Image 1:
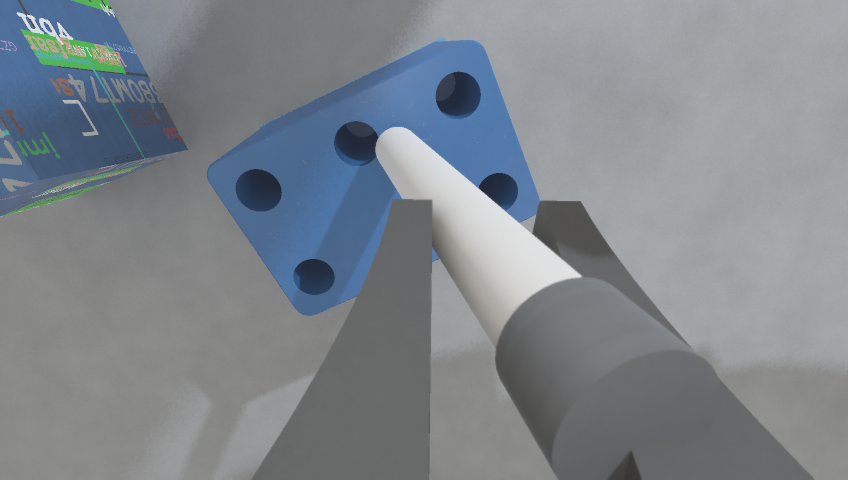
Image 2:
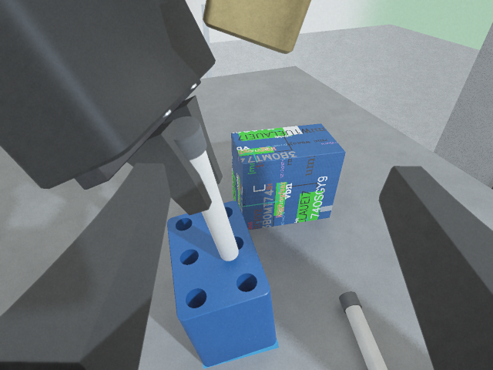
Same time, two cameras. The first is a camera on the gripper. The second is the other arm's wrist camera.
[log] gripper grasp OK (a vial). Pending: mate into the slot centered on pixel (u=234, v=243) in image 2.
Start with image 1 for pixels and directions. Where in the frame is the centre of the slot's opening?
[357, 144]

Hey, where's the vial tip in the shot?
[396, 148]

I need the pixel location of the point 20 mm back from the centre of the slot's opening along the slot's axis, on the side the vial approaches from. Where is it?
[353, 159]

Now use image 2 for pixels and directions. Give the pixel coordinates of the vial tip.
[229, 253]

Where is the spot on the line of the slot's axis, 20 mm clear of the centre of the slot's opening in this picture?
[230, 225]

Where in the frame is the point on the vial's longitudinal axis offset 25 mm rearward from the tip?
[222, 233]

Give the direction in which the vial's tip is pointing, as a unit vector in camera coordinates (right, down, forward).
[0.16, 0.65, 0.75]

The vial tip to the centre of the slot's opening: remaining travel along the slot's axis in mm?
4.6 mm

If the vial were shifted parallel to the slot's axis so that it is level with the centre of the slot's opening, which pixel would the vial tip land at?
[230, 257]

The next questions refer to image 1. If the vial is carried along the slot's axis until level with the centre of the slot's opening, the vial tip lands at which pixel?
[396, 145]

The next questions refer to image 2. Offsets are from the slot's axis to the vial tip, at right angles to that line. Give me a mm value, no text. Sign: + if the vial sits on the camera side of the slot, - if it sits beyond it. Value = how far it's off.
10.9

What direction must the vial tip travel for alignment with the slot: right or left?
right

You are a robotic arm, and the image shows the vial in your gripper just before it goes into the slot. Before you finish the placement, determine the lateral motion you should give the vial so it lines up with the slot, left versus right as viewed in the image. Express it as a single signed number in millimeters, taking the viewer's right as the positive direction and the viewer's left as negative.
+4.9 mm

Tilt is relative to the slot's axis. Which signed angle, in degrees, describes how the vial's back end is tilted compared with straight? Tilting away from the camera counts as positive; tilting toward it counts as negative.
-7°

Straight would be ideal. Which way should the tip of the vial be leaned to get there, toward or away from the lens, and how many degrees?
Toward the lens, 7°

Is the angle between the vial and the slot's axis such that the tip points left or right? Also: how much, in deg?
3° right

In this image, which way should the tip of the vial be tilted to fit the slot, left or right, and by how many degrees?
Left, 3 degrees

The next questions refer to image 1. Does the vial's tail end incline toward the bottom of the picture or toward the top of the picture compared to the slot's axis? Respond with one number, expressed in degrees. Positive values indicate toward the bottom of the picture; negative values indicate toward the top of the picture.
0

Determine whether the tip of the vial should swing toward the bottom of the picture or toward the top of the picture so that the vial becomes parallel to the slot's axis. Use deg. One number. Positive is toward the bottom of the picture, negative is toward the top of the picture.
0
